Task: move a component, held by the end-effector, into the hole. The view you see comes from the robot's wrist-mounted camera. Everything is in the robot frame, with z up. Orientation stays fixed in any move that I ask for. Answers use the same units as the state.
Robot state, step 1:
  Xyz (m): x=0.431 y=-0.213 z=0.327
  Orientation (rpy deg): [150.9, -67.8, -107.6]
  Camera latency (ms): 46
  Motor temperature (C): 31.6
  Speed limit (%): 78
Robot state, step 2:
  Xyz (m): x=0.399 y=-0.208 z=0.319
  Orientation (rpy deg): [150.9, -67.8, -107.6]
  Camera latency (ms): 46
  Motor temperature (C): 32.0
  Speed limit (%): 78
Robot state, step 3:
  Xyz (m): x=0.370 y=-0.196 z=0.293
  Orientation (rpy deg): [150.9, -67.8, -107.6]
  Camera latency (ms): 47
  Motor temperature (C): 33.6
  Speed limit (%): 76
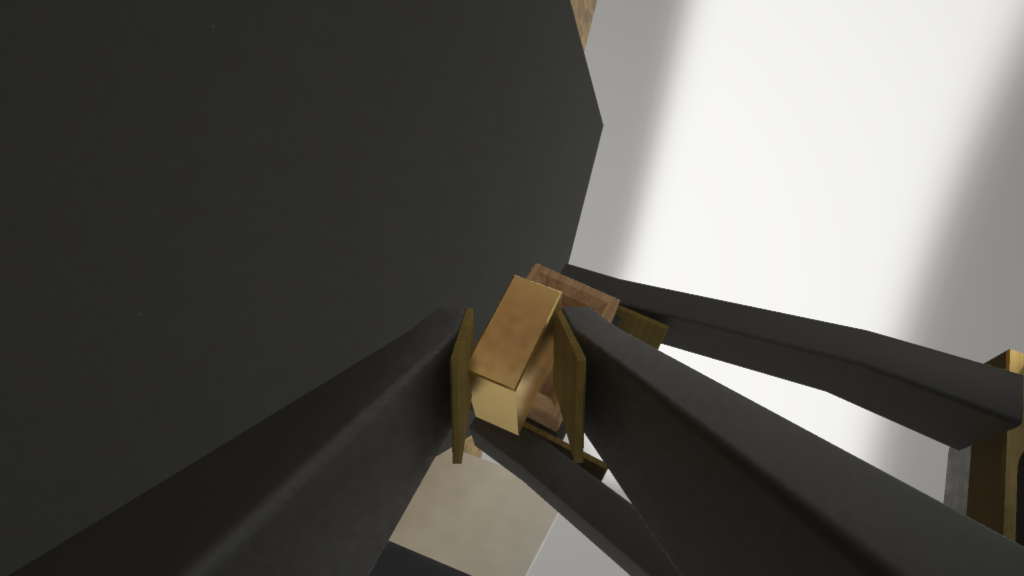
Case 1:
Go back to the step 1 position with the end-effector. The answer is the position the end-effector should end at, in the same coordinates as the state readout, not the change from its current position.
x=0.431 y=-0.213 z=0.327
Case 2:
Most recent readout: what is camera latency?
47 ms
